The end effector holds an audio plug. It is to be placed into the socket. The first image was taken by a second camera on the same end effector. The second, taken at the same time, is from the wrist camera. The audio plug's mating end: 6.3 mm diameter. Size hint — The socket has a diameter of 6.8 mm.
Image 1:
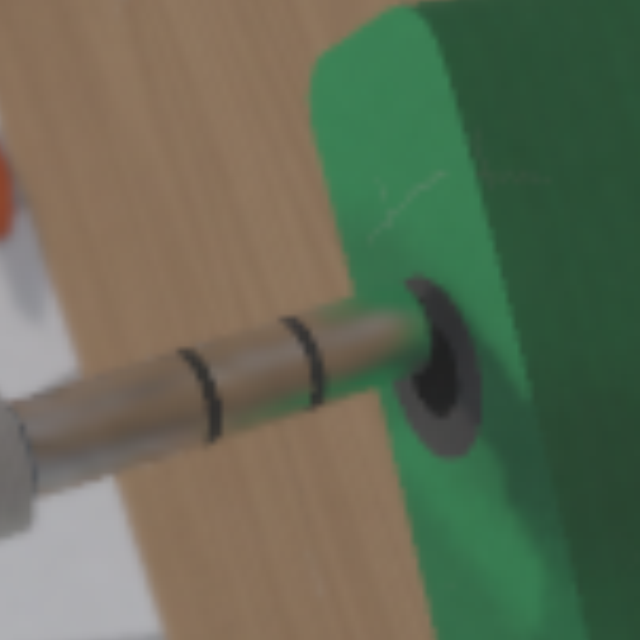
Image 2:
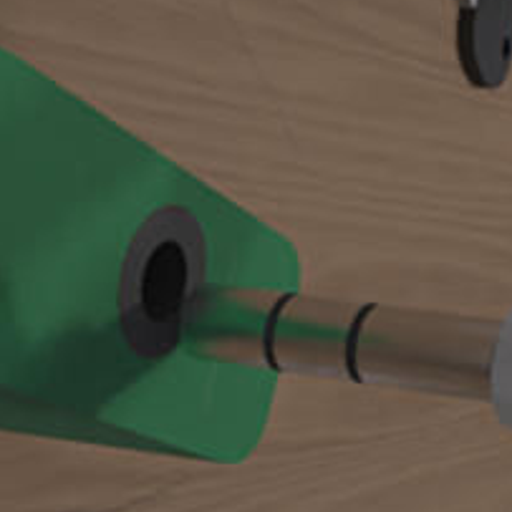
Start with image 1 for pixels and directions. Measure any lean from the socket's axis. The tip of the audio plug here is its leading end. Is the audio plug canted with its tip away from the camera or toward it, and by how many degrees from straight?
Tip away from the camera, 2°

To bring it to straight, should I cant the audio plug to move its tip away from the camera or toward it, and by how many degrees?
Tip toward the camera, 2°

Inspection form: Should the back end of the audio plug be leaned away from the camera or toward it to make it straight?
The back end should be leaned 2° away from the camera.

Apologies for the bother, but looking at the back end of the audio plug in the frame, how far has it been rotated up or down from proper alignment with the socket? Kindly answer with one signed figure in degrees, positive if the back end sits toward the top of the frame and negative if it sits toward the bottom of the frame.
-4°

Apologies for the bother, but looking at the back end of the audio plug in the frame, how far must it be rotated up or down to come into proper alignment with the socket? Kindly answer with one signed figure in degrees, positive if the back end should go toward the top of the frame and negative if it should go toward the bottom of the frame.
+4°

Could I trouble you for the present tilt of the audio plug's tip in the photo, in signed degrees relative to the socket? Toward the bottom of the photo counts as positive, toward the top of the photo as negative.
-4°

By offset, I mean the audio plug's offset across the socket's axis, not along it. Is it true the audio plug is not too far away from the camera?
Yes

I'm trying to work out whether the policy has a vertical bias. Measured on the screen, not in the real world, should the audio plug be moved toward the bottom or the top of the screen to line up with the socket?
Bottom

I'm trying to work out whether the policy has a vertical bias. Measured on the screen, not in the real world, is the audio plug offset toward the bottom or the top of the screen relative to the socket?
Top

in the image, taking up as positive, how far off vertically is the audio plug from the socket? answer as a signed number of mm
+3.2 mm
